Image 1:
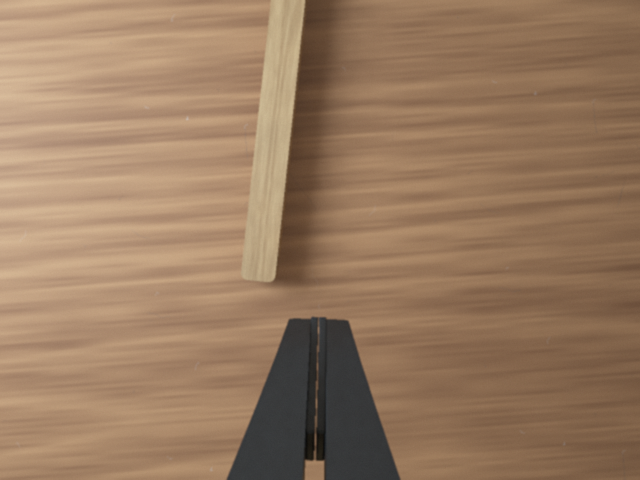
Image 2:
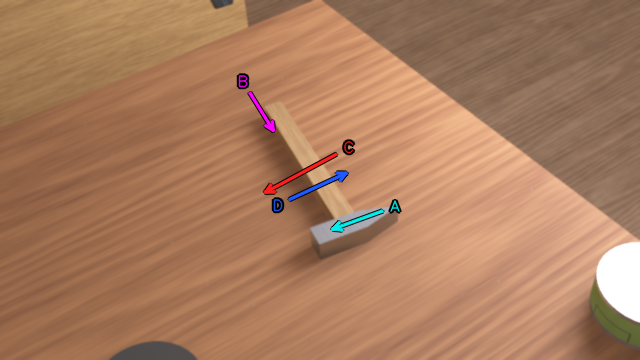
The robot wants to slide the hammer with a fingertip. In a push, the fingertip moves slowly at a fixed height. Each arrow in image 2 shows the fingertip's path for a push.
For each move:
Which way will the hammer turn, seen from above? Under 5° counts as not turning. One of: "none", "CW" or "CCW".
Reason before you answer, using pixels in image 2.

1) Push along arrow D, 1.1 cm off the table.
Center of mass: (343, 221)
Path: (289, 199) to (346, 173)
Looking along the push, its line passes 5.3 cm left of the center of mass.
Pushing on the left turns it clockwise.
Answer: CW
